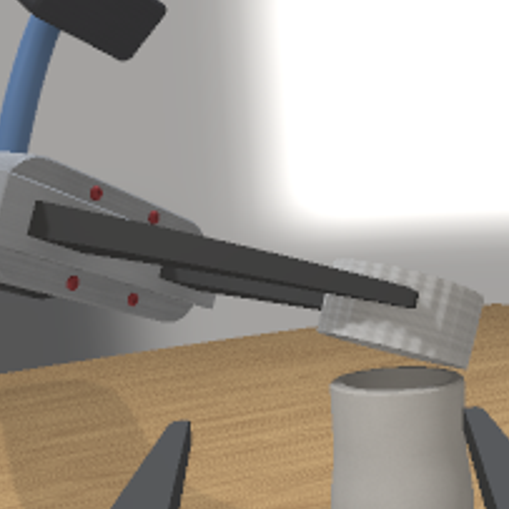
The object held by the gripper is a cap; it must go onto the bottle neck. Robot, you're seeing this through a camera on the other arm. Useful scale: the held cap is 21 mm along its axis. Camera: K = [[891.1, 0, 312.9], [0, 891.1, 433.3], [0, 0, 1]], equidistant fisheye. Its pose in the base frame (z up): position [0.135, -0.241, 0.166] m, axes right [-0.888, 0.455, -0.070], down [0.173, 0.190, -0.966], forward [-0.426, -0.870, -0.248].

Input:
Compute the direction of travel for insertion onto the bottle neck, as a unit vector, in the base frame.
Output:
[0.00, 0.00, -1.00]
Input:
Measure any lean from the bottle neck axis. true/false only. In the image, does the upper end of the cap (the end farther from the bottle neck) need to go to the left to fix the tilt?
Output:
true
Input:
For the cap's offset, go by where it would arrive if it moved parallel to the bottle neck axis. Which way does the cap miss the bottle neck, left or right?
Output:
left
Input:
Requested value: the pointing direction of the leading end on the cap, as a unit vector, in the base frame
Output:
[0.35, 0.01, -0.94]
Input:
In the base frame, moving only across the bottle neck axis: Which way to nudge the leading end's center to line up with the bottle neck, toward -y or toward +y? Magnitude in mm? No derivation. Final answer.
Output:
+y, 1.5 mm
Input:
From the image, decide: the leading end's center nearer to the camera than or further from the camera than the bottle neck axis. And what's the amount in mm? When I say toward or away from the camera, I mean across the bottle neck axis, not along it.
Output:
Unclear from this view: somewhere between 6.0 mm nearer and 10.0 mm further. I'd look again from closer, or from another side.
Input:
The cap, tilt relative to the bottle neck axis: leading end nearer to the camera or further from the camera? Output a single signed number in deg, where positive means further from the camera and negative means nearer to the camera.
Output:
-11.8
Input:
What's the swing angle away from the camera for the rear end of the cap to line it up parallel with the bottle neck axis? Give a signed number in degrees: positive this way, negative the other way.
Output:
-11.8
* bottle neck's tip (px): x=396, y=378
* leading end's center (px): x=391, y=350
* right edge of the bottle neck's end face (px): x=461, y=375
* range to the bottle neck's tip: 25.5 cm
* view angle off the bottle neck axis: 78.9°
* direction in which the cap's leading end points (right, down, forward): [-0.24, 0.97, 0.07]
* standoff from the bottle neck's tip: 8.0 mm
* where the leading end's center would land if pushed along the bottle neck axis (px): x=392, y=377
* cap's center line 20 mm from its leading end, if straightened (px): x=387, y=280
